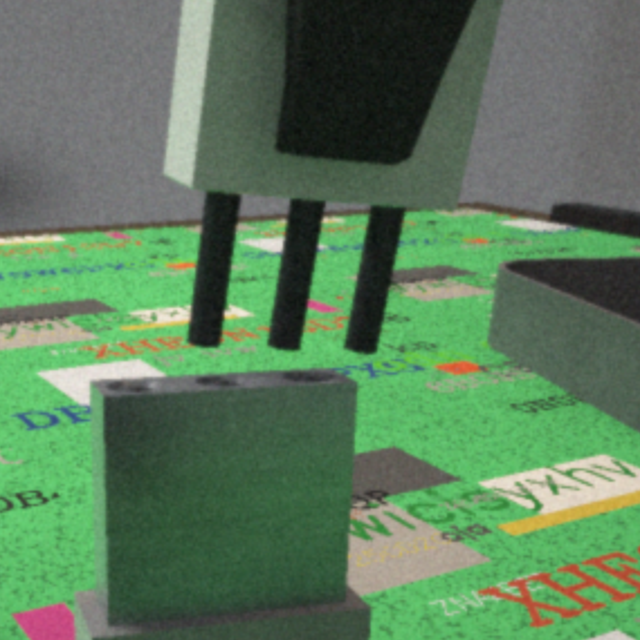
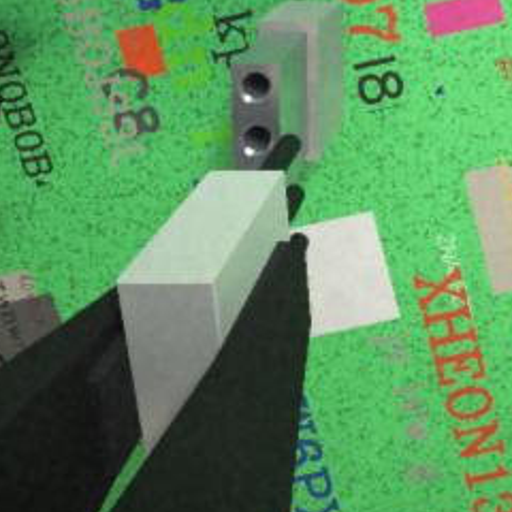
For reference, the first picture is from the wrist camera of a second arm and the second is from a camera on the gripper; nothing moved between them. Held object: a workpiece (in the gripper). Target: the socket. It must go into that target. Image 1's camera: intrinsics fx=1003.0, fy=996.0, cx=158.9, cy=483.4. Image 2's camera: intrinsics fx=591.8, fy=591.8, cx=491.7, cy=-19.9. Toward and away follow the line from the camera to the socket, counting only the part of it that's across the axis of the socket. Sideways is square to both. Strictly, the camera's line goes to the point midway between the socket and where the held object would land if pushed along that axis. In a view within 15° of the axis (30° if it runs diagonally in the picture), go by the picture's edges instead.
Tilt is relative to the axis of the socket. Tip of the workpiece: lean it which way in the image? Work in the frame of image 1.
Right
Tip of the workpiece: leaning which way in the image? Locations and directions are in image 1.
Left
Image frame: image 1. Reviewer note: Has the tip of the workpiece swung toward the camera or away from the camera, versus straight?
The tip has swung 4.5° away from the camera.
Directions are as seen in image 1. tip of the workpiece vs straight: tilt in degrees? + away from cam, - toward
+4.5°
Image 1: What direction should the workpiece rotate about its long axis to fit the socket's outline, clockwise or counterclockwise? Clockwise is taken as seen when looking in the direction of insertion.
Clockwise
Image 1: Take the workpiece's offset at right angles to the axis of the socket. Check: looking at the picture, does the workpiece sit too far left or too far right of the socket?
Too far right
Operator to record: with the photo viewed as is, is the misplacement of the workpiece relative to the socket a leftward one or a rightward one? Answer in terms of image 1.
Rightward
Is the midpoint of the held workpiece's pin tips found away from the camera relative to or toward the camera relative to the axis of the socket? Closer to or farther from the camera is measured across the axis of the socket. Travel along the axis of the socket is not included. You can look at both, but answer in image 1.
Away
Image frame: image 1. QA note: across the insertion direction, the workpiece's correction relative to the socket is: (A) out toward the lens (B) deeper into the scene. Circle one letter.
A
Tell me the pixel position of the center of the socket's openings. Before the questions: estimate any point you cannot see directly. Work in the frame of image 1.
(222, 381)
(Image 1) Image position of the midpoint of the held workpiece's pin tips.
(283, 346)
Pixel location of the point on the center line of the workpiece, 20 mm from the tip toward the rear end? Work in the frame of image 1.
(307, 203)
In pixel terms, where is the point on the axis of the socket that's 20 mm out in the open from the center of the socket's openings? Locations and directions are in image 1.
(225, 226)
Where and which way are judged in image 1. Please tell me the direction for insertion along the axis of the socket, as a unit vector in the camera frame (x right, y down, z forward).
[0.01, 0.95, 0.31]
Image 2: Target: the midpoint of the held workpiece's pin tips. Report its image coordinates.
(294, 193)
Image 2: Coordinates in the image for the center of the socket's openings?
(256, 139)
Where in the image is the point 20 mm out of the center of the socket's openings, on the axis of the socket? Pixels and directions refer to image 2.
(226, 182)
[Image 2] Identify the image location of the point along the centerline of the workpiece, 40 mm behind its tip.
(209, 344)
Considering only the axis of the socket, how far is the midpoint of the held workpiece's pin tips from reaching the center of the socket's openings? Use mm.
2.7 mm
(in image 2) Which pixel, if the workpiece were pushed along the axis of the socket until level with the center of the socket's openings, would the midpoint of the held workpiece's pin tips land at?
(297, 187)
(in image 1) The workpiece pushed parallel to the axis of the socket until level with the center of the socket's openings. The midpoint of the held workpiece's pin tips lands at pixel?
(283, 364)
